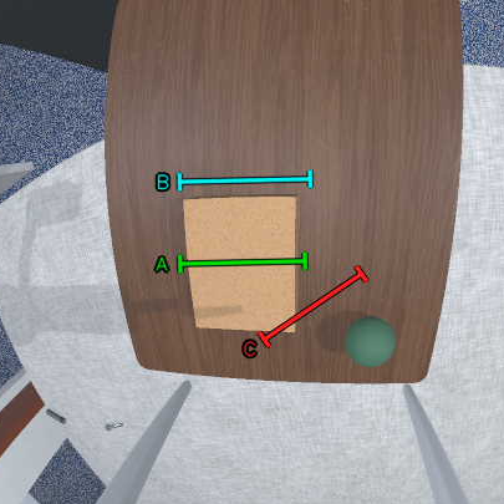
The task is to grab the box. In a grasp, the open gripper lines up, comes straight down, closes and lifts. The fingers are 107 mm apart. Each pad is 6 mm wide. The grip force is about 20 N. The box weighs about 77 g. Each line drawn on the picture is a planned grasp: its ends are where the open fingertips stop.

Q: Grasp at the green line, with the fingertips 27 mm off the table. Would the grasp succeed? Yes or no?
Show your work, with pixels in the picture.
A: Open fingertips: (180, 263) and (305, 261)
Way in: clear.
The fingers overlap it by 4 mm from their tips.
Width at the pads: 89 mm
Once gripped, the pads press on it head-on.
Weight: about 77 g
Center of mass: (243, 262), 4 mm horizontally from the middle of where it's gripped
The pads can hold that.
Answer: Yes
